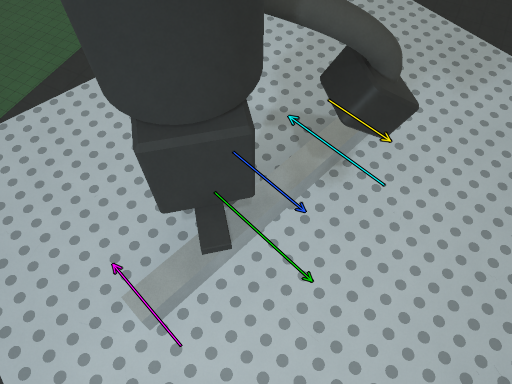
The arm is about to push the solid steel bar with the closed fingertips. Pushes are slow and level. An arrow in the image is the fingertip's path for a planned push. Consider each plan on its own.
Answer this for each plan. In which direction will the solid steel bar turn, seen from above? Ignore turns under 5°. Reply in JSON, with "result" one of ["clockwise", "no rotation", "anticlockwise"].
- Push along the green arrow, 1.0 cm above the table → {"result": "anticlockwise"}
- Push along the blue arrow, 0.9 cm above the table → {"result": "clockwise"}
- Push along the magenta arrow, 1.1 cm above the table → {"result": "clockwise"}
